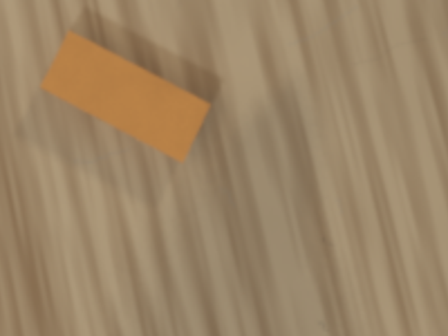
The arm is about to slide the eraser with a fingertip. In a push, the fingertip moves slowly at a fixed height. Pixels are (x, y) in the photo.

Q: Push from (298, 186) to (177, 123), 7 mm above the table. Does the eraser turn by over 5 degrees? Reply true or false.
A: false
